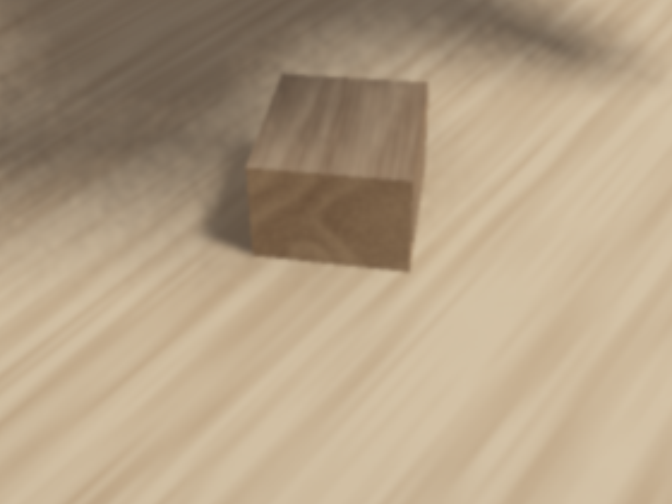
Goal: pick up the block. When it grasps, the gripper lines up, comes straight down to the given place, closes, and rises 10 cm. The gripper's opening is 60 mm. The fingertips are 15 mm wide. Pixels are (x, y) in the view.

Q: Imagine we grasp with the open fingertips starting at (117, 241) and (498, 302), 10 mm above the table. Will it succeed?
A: No.
